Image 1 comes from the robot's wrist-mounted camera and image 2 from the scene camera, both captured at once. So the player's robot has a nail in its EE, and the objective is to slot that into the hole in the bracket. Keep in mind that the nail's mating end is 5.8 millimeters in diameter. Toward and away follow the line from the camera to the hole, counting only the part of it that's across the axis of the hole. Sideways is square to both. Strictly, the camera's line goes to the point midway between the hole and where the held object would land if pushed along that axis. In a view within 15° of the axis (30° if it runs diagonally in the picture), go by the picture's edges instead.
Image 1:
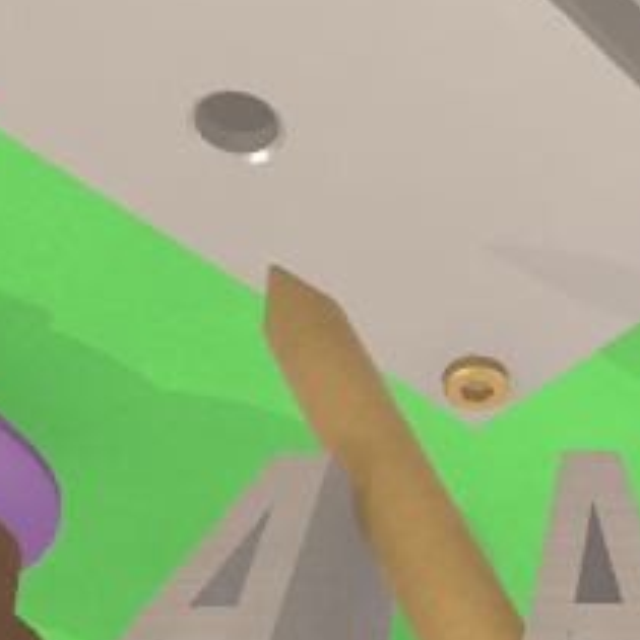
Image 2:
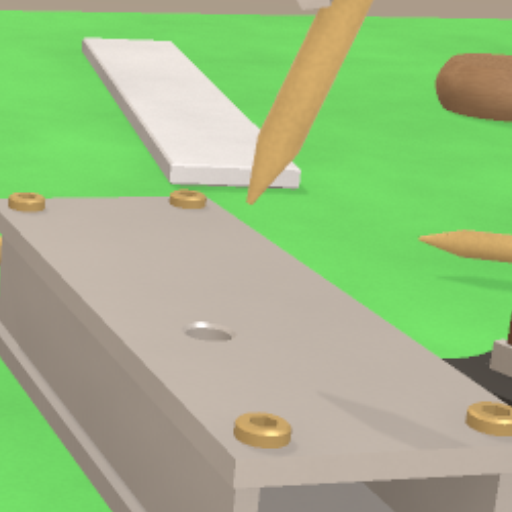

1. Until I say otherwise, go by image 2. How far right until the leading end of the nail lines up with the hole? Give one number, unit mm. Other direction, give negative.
-3.6

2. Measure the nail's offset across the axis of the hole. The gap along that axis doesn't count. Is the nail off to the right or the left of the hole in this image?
The right
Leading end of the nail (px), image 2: x=249, y=203
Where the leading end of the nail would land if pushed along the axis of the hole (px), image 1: x=278, y=116

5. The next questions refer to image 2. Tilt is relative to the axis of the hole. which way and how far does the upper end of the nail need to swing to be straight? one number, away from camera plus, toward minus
-7.3°

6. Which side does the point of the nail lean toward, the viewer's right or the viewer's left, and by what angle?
The viewer's left, 19.6°

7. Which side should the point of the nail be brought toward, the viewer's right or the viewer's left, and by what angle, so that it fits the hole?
The viewer's right, 19.6°
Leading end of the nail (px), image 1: x=274, y=269
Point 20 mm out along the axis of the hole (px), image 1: x=227, y=297
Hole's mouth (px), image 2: x=208, y=331
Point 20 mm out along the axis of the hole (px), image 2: x=222, y=189
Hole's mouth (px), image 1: x=236, y=127
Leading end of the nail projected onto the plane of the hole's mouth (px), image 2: x=235, y=334
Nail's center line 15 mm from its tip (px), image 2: x=299, y=100
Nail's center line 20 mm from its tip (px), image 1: x=350, y=411
